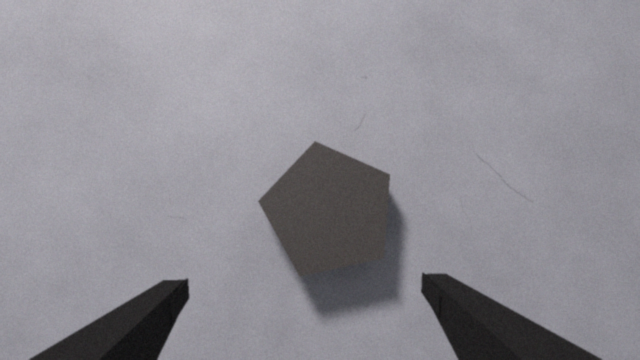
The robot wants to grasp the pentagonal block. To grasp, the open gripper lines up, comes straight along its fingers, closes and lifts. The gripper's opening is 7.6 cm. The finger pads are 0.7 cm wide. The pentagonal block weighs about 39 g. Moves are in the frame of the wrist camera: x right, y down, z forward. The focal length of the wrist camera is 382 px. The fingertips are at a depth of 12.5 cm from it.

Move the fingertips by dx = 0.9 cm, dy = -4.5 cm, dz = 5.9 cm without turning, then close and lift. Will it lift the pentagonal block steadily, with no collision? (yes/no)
no
